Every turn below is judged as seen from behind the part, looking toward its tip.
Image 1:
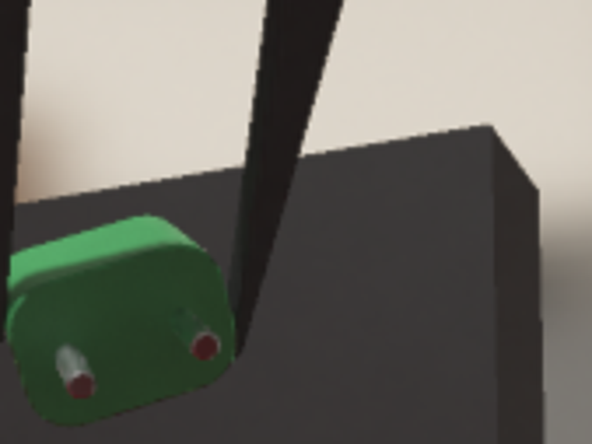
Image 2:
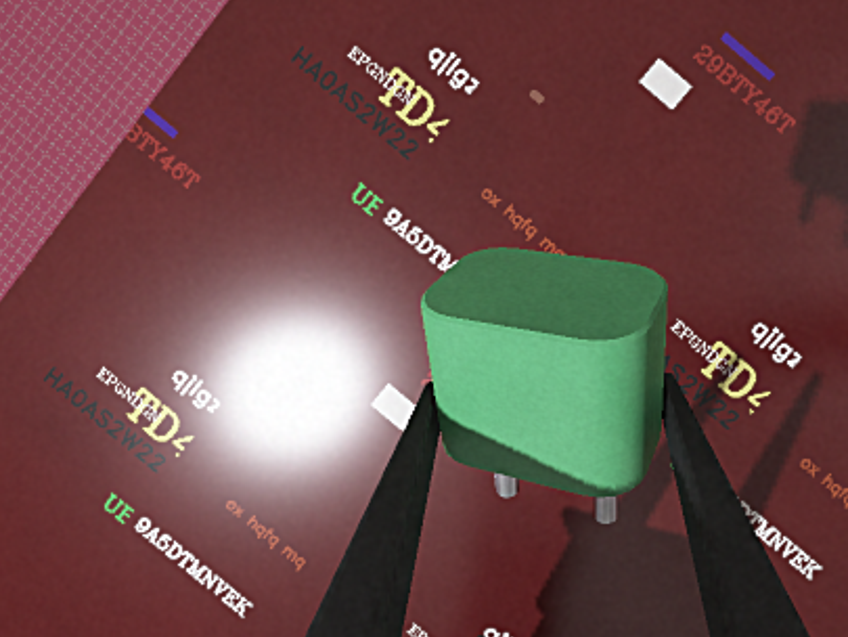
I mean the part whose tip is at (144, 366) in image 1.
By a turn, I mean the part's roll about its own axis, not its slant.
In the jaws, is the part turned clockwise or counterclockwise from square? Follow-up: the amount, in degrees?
Clockwise, 21.5°
